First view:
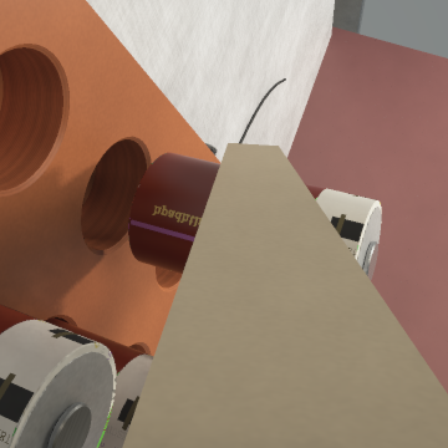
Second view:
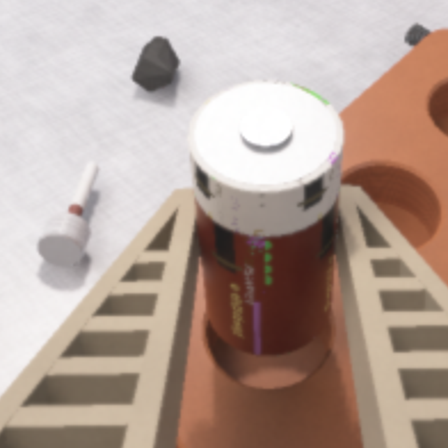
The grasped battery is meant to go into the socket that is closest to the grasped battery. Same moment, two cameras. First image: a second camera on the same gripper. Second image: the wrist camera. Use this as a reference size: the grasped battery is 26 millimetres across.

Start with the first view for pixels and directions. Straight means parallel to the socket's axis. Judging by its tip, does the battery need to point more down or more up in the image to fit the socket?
up
